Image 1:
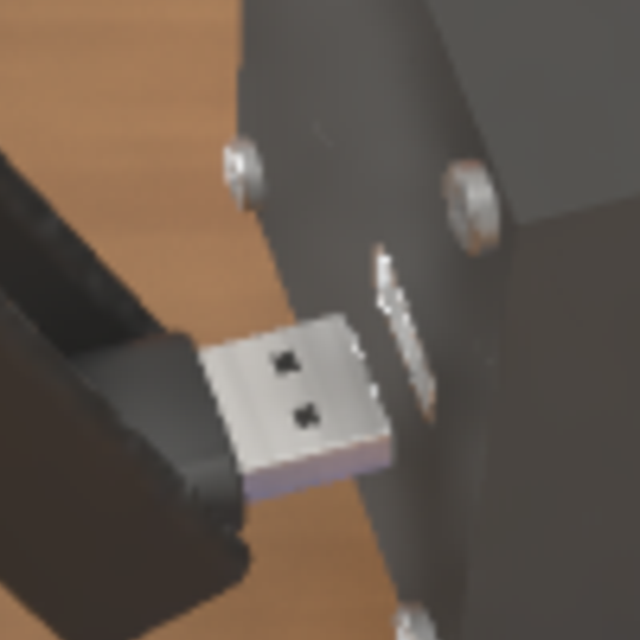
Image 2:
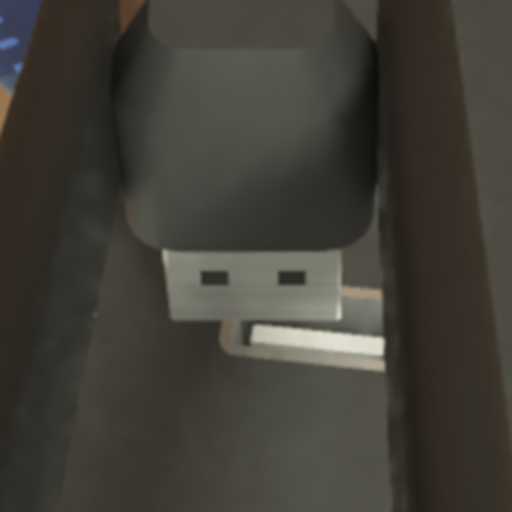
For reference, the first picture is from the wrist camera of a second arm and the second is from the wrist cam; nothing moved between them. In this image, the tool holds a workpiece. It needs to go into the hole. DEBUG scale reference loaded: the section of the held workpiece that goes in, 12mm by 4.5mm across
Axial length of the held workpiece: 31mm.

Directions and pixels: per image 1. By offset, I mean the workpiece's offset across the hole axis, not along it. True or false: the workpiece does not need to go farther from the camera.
False
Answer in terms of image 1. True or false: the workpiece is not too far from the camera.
True
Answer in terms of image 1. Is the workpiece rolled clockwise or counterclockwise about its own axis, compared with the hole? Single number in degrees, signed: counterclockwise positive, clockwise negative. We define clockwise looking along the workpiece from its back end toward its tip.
7
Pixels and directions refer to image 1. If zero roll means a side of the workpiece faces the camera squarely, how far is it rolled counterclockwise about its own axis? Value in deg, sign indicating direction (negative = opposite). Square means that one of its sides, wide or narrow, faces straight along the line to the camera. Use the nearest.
36
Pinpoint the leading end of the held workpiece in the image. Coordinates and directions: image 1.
(368, 388)
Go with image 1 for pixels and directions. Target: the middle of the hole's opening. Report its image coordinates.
(404, 332)
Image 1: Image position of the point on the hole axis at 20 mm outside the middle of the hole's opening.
(152, 395)
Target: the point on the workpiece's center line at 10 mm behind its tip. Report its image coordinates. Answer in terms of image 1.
(241, 421)
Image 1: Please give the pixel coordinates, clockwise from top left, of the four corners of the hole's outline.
(380, 248), (432, 382), (428, 416), (377, 283)
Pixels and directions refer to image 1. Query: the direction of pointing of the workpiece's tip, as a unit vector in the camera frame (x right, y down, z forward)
[0.96, -0.25, 0.12]
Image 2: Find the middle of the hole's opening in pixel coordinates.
(318, 323)
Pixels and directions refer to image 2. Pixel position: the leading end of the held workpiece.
(256, 294)
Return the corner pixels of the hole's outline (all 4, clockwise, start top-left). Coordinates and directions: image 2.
(239, 285), (407, 302), (400, 362), (229, 344)
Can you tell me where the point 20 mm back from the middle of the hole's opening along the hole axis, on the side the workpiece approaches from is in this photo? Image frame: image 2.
(316, 166)
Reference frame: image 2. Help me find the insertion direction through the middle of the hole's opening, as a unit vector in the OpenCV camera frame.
[0.00, 0.64, 0.77]
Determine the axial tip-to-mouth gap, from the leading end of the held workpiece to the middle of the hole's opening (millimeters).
4.3
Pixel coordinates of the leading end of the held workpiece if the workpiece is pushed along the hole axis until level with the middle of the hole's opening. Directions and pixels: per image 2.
(258, 325)
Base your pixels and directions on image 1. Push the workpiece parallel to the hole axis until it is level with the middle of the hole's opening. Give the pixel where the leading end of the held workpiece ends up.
(422, 375)
